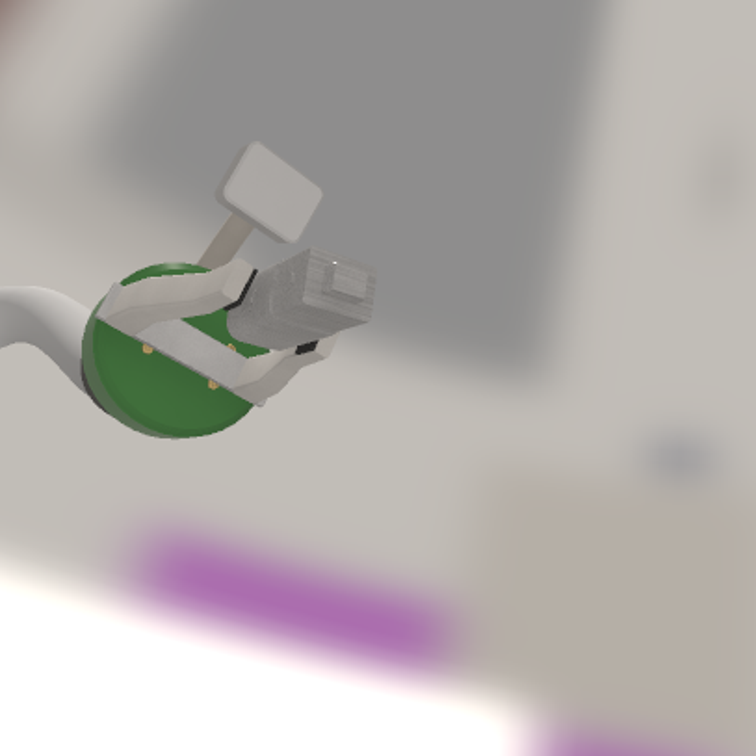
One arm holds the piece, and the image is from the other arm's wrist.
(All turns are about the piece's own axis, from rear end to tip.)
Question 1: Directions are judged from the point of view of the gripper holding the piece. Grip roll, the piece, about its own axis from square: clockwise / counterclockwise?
clockwise
